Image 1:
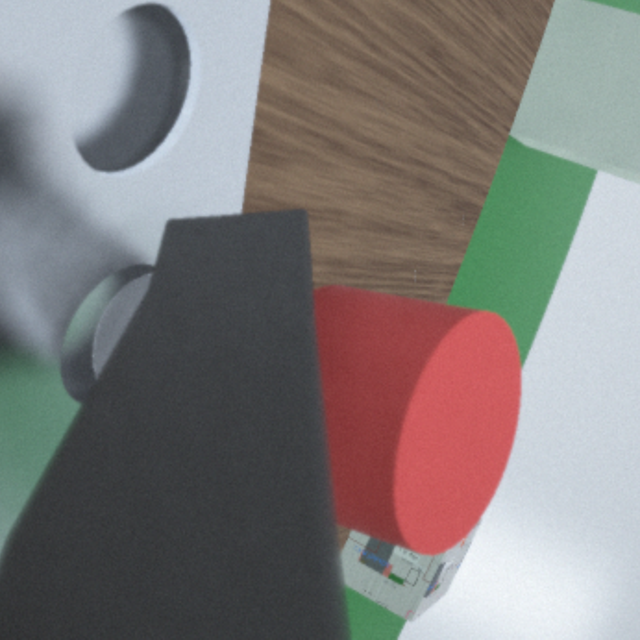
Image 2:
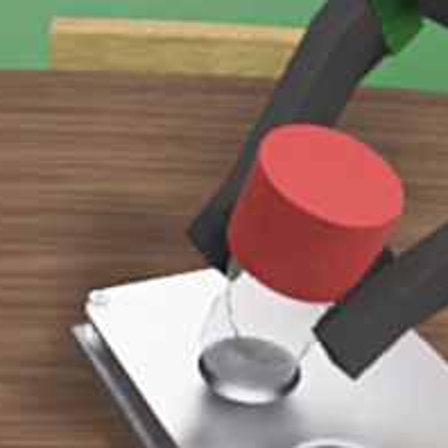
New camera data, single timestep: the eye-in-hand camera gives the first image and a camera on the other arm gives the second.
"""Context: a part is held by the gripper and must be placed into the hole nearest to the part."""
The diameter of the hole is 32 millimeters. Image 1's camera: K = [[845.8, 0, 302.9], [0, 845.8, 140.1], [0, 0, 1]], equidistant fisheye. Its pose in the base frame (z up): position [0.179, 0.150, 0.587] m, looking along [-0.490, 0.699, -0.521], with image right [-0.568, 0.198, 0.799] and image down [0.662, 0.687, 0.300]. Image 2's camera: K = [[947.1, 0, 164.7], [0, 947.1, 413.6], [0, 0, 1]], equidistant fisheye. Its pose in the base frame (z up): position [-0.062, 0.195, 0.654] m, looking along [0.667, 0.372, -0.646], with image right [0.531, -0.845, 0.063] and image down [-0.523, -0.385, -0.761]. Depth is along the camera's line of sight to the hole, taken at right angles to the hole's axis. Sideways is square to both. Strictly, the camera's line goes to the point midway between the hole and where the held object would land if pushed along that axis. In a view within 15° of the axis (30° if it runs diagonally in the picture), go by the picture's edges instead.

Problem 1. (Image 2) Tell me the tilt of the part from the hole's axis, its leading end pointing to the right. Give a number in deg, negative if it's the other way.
-12

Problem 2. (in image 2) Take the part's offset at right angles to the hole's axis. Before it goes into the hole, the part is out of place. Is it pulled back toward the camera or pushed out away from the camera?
Pulled back

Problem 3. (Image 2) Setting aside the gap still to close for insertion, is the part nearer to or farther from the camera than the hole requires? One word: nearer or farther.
nearer

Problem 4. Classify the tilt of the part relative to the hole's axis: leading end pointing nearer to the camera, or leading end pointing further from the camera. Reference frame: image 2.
further

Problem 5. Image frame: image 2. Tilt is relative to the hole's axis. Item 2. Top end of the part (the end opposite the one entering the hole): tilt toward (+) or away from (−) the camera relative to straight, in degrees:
11°

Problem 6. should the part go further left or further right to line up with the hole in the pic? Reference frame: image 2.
further right

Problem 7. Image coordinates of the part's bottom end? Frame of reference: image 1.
(150, 344)

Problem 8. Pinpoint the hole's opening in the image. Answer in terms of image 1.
(121, 337)

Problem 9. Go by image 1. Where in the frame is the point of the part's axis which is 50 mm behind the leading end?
(355, 406)

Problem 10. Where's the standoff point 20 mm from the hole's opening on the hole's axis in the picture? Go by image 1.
(194, 382)

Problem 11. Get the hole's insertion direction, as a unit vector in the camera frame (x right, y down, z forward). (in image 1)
[-0.80, -0.30, 0.52]

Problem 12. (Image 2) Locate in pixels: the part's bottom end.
(246, 353)

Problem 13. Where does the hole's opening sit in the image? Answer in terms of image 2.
(249, 367)

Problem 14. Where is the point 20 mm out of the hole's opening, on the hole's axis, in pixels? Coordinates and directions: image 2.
(257, 312)

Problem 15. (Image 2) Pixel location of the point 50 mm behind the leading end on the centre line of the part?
(305, 231)

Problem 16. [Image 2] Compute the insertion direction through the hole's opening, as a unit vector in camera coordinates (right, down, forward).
[-0.06, 0.76, 0.65]

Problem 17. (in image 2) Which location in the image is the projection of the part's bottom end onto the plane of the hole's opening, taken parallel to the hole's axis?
(244, 370)

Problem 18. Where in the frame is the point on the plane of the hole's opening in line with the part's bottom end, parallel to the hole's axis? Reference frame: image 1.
(128, 331)
